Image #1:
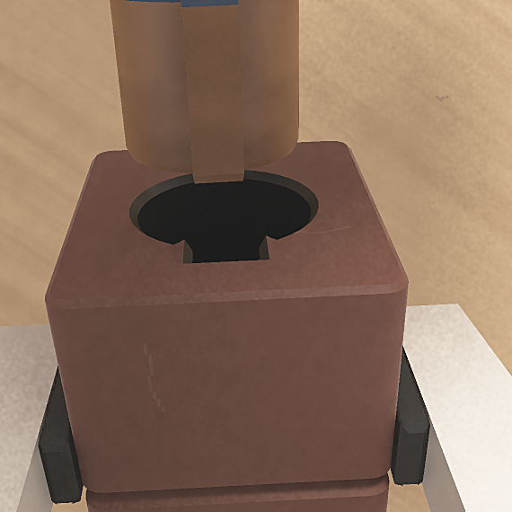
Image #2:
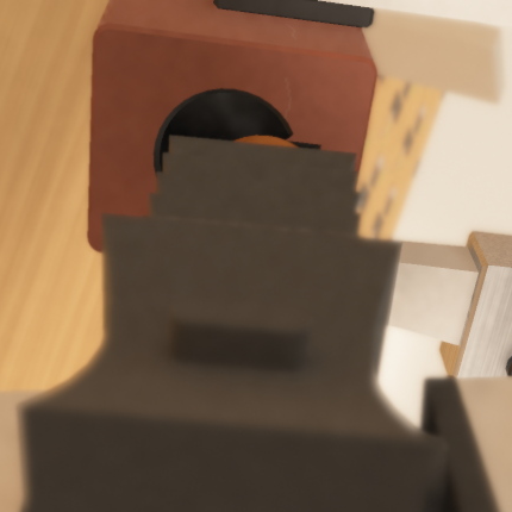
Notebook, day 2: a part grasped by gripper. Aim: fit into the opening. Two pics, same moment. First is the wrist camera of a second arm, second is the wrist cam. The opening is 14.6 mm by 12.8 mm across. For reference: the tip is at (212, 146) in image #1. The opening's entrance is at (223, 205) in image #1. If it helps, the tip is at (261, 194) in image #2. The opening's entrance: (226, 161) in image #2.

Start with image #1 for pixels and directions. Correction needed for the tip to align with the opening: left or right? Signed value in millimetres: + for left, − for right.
-1
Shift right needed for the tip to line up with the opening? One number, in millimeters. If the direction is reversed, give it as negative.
+1
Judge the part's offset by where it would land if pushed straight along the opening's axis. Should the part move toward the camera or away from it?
away
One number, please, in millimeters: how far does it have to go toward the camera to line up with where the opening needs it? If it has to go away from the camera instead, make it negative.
-3 mm
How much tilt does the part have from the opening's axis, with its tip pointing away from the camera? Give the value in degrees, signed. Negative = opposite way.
-3
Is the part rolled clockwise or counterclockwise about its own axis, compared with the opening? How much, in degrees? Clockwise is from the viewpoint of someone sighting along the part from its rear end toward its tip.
Counterclockwise, 3°
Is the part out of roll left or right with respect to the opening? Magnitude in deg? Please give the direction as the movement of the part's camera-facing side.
Right, 3°
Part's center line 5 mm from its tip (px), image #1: (208, 68)
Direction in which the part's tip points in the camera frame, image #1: [0.03, 0.87, 0.50]
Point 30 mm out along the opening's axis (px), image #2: (221, 313)
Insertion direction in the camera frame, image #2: [-0.03, -0.58, 0.81]
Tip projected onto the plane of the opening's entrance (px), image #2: (260, 171)
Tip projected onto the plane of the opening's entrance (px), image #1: (217, 225)
